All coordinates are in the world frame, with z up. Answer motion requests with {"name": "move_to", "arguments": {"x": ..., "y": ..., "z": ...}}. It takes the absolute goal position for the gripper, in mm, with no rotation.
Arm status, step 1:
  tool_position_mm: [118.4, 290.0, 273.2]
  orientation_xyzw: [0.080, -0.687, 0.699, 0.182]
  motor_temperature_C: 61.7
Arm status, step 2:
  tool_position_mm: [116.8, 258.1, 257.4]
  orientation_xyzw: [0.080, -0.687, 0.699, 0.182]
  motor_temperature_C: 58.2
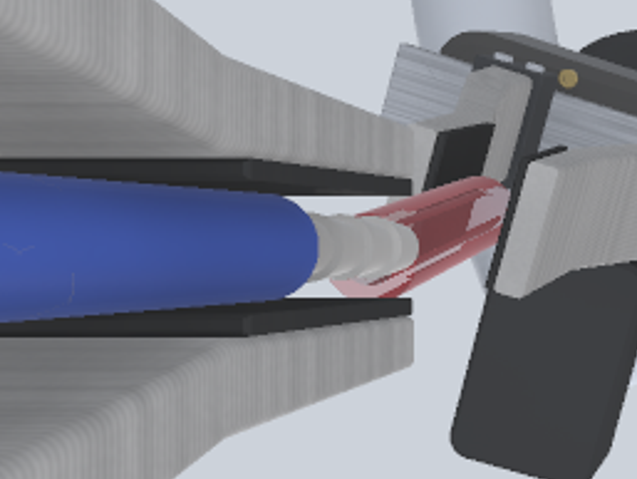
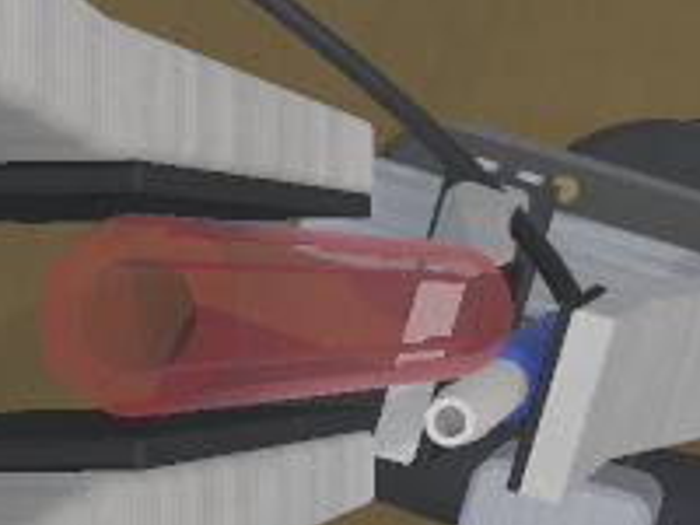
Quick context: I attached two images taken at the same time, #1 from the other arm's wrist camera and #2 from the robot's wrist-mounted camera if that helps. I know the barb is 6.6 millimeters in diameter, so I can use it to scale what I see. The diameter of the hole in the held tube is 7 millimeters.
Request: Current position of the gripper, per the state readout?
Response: [116.8, 258.1, 257.4]

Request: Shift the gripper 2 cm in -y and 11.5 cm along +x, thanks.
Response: {"name": "move_to", "arguments": {"x": 231.8, "y": 238.1, "z": 257.4}}
